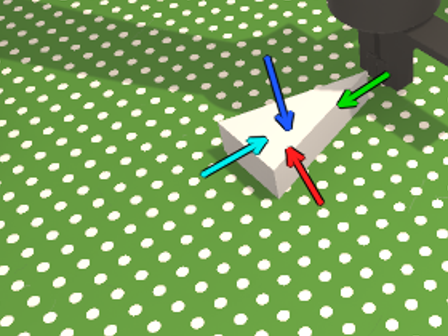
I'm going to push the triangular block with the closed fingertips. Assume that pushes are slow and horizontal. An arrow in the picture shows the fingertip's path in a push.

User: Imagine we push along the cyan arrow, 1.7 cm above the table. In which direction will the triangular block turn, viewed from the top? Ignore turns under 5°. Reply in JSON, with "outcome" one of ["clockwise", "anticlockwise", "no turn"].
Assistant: {"outcome": "no turn"}
